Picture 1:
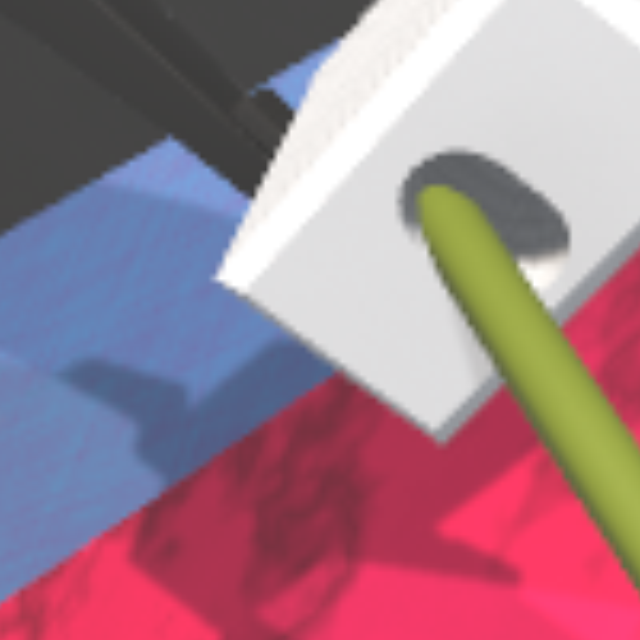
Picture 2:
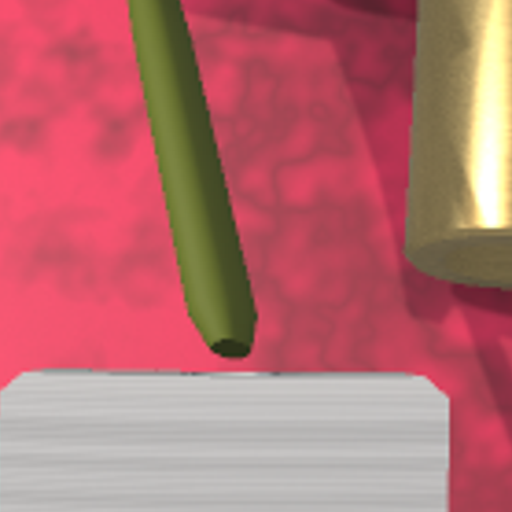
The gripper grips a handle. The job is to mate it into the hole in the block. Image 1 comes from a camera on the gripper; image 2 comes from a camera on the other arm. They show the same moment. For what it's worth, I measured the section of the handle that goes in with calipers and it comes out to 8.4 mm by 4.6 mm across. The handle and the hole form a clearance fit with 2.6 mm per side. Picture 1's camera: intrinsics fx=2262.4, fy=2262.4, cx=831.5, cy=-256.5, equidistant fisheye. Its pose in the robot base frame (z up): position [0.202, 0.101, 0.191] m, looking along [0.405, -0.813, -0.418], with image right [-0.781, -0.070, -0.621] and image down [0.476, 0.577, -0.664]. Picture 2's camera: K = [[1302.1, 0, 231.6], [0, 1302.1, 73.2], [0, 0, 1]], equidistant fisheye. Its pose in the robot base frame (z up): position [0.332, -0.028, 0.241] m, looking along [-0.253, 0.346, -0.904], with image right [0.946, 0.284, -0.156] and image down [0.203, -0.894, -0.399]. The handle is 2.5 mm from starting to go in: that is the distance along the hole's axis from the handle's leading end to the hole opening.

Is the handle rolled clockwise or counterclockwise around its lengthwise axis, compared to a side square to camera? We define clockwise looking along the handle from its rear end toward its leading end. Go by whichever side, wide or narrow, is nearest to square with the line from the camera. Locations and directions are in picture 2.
clockwise
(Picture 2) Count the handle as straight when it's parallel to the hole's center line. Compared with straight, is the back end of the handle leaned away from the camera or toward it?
Away from the camera
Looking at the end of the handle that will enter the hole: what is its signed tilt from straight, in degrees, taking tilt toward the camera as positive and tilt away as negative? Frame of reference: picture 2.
29°
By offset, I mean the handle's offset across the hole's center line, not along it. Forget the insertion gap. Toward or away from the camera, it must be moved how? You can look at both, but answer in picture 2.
Away from the camera
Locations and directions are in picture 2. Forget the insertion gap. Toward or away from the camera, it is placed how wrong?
Too much toward the camera
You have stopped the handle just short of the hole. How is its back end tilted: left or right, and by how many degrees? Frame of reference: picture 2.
Left, 12°
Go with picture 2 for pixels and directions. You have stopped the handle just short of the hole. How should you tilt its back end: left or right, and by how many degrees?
Right, 12°
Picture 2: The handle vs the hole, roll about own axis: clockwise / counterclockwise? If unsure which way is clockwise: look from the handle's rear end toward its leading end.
clockwise
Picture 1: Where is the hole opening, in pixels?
(484, 224)
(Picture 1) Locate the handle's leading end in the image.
(439, 210)
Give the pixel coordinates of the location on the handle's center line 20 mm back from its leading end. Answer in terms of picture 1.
(547, 380)
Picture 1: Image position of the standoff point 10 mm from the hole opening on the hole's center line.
(464, 293)
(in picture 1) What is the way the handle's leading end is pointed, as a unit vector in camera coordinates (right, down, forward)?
[-0.49, -0.42, 0.77]
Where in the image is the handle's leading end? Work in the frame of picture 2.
(230, 349)
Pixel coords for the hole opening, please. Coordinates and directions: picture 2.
(230, 373)
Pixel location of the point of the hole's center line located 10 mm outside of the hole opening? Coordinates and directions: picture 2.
(231, 274)
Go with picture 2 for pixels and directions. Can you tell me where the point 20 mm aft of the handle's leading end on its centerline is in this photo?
(194, 186)
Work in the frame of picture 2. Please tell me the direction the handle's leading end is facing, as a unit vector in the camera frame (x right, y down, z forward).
[0.19, 0.74, -0.64]
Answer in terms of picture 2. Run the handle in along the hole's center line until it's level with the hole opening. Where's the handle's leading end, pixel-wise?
(230, 374)
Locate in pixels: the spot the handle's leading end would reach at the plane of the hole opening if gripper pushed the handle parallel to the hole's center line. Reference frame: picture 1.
(444, 194)
